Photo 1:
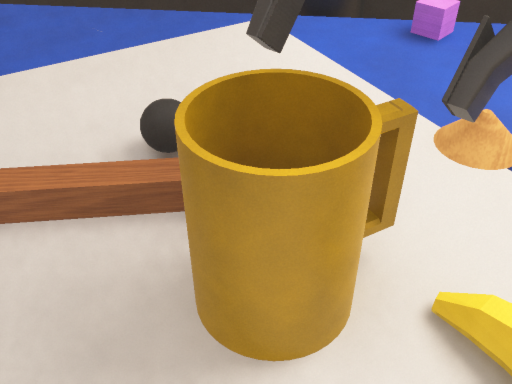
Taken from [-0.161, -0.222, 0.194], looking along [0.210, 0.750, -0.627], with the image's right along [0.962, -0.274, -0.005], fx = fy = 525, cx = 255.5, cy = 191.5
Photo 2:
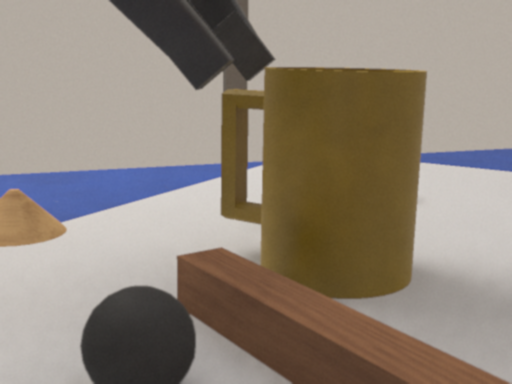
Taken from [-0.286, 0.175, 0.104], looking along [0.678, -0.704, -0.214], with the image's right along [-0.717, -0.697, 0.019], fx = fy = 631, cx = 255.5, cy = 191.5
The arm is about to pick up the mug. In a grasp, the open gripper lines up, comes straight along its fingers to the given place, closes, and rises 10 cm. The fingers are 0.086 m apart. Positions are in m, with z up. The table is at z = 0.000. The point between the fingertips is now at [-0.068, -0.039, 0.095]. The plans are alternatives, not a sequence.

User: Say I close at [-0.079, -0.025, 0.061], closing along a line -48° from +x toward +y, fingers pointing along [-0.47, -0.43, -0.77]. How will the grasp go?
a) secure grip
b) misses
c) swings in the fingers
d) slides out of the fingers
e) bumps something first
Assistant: e

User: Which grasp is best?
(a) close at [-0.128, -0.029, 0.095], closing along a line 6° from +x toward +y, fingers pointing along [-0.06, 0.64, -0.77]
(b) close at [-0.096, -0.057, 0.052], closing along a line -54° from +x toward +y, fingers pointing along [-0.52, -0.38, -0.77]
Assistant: (b)

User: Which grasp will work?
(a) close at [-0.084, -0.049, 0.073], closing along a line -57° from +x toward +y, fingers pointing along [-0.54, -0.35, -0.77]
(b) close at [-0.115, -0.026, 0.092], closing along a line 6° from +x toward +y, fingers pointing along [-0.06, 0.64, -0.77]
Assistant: (a)

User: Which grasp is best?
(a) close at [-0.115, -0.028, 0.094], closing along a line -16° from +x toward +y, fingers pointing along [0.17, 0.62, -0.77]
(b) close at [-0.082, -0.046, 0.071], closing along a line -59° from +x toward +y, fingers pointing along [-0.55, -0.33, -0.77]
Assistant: (b)

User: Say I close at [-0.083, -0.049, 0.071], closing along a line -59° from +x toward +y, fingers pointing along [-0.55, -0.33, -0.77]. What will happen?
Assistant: It's held firmly, and lifts cleanly.

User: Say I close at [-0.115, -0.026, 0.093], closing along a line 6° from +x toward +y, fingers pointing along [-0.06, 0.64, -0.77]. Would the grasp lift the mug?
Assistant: No

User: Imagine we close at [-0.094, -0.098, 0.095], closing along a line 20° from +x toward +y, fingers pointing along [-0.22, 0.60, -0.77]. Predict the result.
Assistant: It slips out as the fingers close.

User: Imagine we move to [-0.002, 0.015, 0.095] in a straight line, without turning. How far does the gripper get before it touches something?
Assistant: All the way

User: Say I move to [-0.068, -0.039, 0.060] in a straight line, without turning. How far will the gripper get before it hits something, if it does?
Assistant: All the way

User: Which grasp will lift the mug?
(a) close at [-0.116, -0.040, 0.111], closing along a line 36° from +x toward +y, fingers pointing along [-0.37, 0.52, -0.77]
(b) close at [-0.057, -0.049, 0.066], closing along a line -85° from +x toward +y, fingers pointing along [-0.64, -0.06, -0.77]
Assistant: (b)
